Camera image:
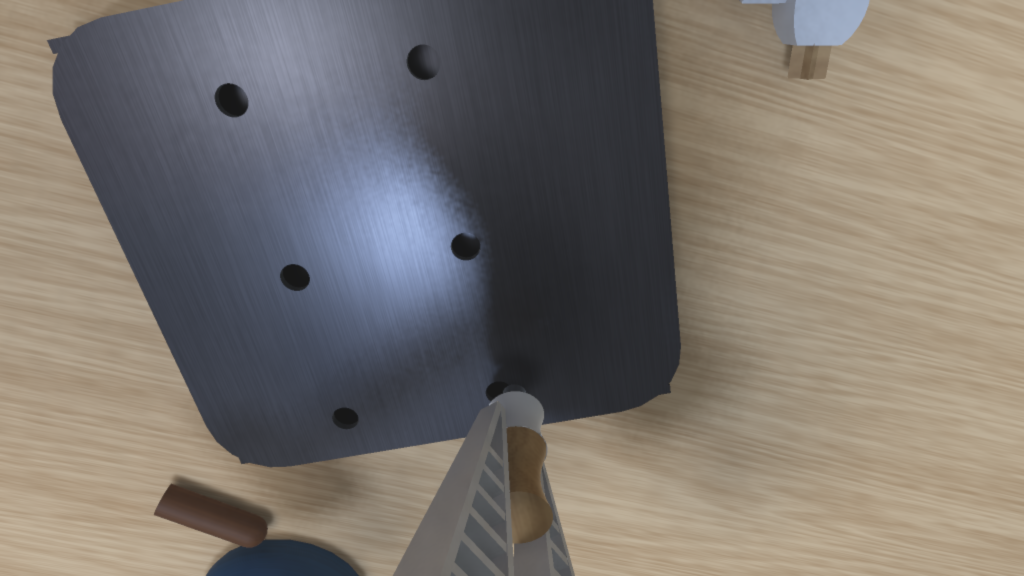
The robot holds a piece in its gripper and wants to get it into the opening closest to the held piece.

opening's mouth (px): [499, 392]
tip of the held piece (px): [514, 393]
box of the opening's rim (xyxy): [485, 381, 512, 403]
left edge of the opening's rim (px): [485, 393]
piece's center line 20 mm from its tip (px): [515, 439]
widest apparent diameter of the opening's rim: 27 px
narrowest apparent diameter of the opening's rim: 22 px
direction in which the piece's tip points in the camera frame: [-0.01, -0.43, 0.90]
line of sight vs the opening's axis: 33.9°
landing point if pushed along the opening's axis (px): [514, 393]

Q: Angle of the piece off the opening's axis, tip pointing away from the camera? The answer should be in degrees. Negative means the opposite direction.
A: -1.2
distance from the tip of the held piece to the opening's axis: 4 mm
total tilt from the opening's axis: 1.3°
